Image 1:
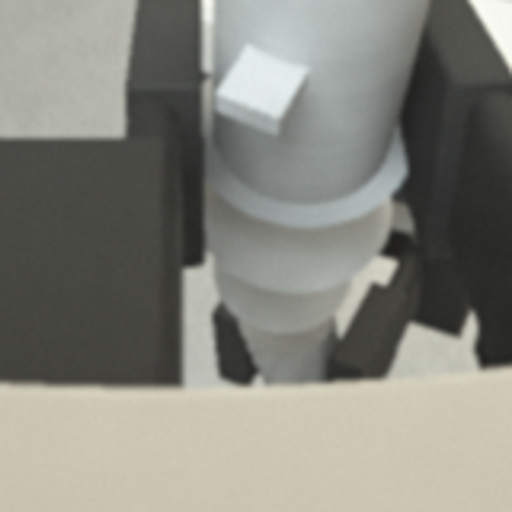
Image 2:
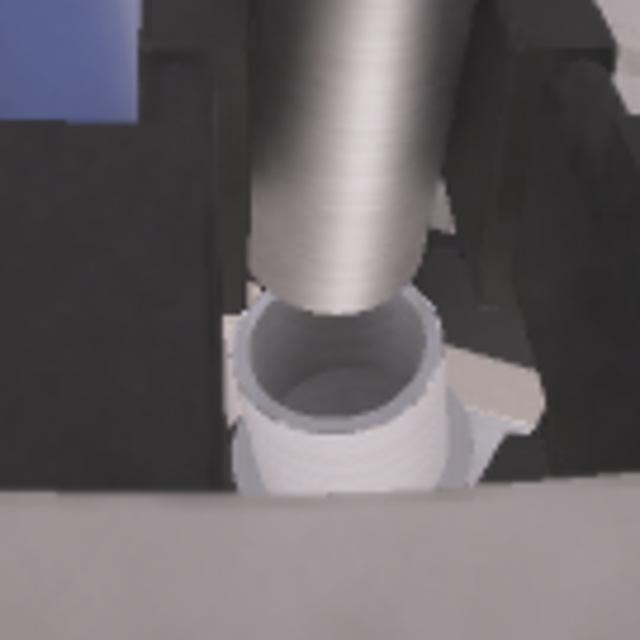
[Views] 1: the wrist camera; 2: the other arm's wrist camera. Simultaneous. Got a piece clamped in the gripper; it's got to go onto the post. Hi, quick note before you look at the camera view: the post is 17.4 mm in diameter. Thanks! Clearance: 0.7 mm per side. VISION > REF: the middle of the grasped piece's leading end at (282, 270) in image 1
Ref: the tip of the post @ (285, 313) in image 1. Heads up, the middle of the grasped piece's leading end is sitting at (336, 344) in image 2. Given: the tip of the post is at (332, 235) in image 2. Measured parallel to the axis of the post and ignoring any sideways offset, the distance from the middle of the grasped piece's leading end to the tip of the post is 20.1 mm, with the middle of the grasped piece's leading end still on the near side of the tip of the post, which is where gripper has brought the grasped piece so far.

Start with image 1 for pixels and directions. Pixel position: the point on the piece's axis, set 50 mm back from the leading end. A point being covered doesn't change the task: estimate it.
(309, 77)

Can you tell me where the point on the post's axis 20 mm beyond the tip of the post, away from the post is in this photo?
(271, 267)

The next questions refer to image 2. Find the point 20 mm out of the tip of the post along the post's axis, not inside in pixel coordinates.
(318, 342)

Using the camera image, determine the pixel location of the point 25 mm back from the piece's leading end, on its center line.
(354, 461)

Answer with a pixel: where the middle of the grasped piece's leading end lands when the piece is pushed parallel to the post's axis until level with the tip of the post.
(352, 236)

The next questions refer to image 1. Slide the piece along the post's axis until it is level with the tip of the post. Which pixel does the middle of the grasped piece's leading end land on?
(295, 316)

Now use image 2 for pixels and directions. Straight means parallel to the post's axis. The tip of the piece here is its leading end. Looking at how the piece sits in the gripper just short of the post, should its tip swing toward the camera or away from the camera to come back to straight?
Its tip should swing 4° toward the camera.

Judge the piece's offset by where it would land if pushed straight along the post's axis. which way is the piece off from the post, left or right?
right

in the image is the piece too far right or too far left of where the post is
too far right

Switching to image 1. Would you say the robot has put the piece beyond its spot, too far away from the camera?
No

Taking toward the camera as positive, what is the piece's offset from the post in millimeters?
1.1 mm

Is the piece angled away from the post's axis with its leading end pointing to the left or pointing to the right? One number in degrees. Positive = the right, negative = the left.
-10

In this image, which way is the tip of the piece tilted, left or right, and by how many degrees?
Left, 10 degrees
